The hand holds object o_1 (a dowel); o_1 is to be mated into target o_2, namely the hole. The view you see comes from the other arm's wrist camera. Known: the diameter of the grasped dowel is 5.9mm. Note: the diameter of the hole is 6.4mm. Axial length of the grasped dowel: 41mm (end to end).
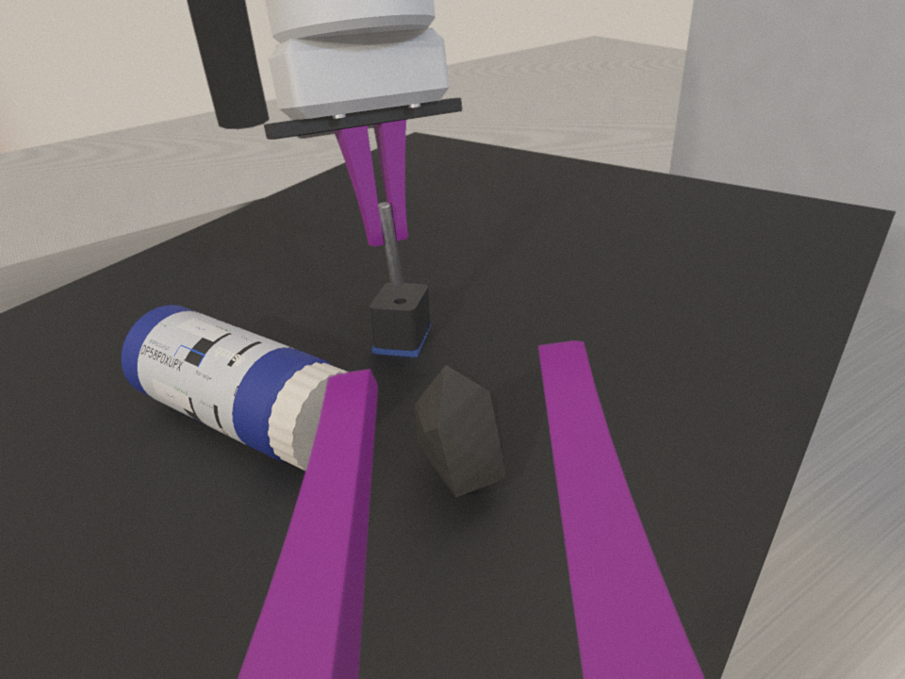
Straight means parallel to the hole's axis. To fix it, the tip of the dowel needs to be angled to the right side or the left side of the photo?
It needs to be angled to the left side.

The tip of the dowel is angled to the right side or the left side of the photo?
It is angled to the right side.

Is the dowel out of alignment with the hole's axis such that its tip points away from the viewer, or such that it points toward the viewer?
away

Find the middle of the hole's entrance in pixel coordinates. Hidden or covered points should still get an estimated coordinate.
(400, 301)

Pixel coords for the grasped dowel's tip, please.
(397, 284)

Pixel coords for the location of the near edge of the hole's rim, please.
(400, 304)

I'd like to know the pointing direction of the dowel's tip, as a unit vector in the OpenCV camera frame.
[0.11, 0.82, 0.56]

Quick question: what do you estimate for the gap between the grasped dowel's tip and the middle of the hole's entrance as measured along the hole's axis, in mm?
10 mm

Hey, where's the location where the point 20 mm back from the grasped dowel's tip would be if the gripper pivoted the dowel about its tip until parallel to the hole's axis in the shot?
(394, 245)

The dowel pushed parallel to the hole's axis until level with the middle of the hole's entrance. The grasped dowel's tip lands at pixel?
(399, 303)

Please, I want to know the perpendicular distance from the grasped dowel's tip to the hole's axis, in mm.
2 mm
